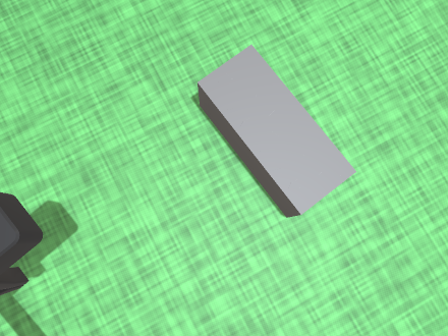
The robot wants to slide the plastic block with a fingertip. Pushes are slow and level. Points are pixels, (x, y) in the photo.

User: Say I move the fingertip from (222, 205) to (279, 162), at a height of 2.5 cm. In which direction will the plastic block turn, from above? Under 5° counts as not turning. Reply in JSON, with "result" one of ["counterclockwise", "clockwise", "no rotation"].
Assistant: {"result": "counterclockwise"}

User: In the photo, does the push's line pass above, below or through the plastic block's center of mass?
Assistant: Below it

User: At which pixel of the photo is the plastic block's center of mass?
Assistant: (269, 135)

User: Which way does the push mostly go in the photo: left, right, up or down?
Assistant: right
